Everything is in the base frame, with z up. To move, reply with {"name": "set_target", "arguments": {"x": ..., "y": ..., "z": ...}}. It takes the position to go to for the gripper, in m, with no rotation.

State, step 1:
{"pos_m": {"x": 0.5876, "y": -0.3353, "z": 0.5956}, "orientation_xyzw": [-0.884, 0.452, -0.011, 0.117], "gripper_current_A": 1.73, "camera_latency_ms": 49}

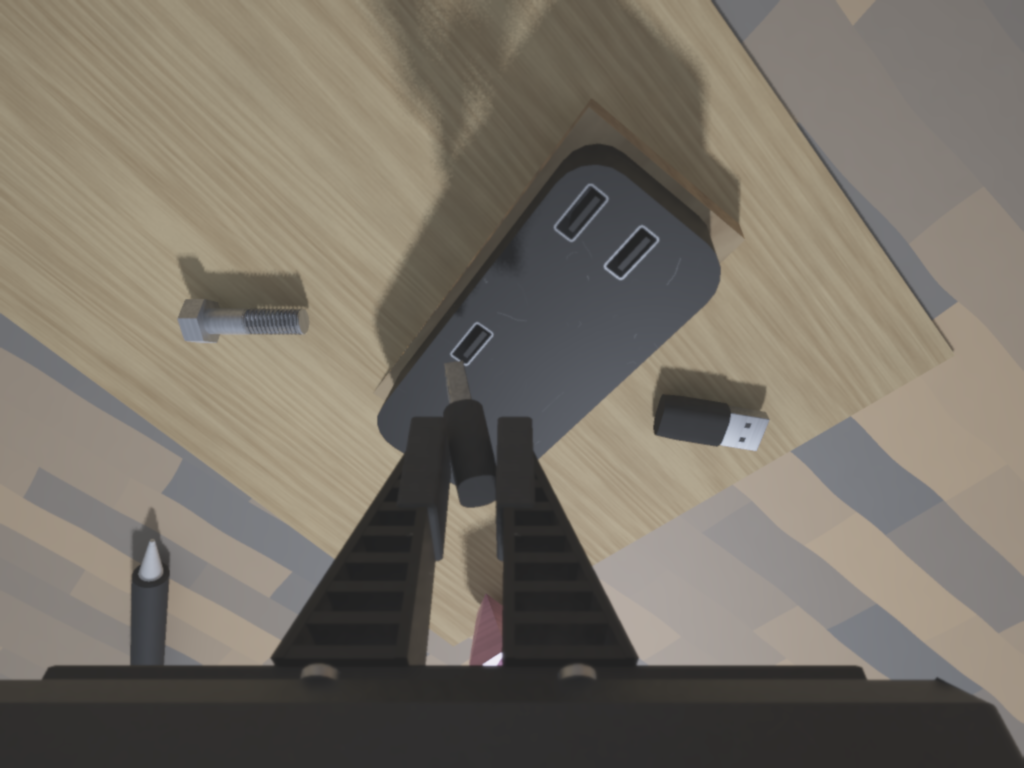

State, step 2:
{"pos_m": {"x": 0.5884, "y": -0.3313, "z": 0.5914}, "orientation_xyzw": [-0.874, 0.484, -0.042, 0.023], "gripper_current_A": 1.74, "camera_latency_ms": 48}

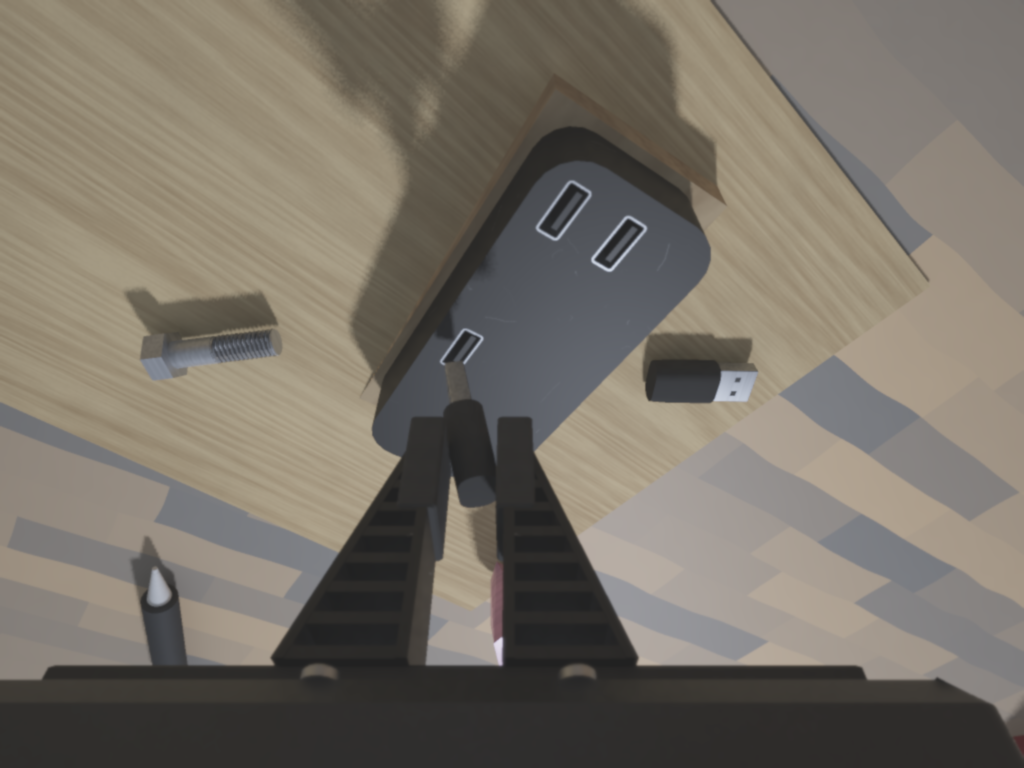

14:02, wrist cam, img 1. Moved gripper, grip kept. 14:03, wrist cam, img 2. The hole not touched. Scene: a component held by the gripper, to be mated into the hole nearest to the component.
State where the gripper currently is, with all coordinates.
{"x": 0.5884, "y": -0.3313, "z": 0.5914}
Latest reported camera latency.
48 ms
